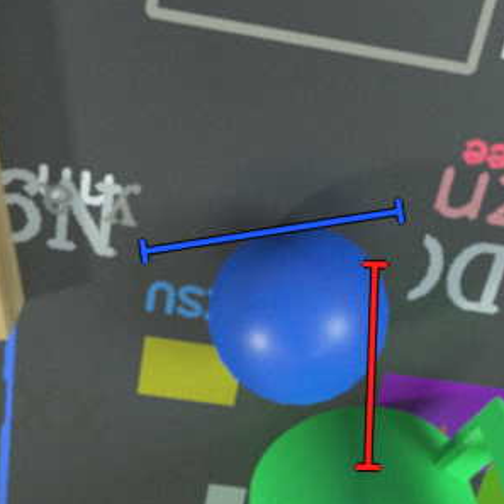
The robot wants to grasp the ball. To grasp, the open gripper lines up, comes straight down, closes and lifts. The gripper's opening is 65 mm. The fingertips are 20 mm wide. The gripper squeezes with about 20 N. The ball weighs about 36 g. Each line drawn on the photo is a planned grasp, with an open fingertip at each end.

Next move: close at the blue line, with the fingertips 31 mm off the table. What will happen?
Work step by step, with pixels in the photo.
Open fingertips: (143, 251) and (399, 211)
Way in: clear.
The fingers overlap it by 8 mm from their tips.
They only catch its edge, so the first finger pushes it aside.
Answer: A finger catches its edge, and pushes it aside.
